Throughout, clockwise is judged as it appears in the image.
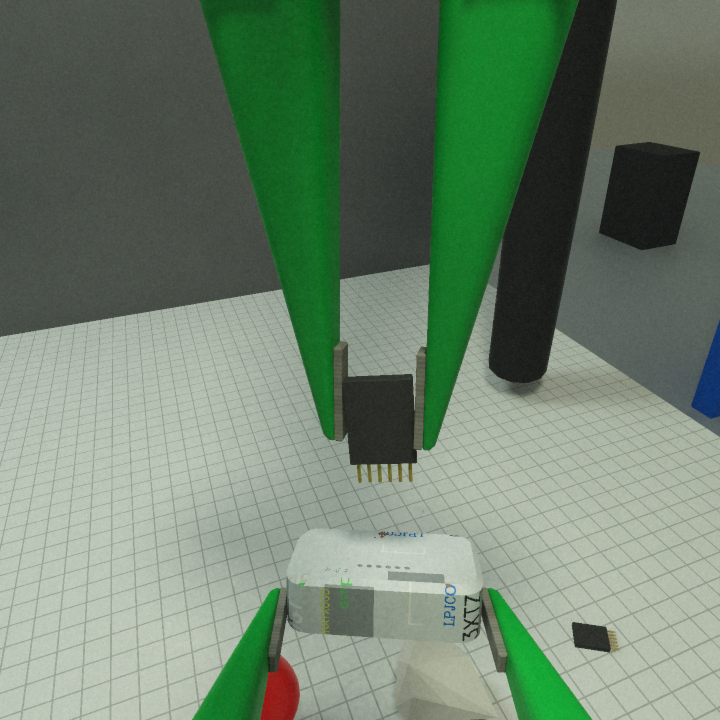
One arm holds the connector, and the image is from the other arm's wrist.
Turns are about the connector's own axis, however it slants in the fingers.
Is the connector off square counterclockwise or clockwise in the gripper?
counterclockwise
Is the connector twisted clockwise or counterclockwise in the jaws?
counterclockwise
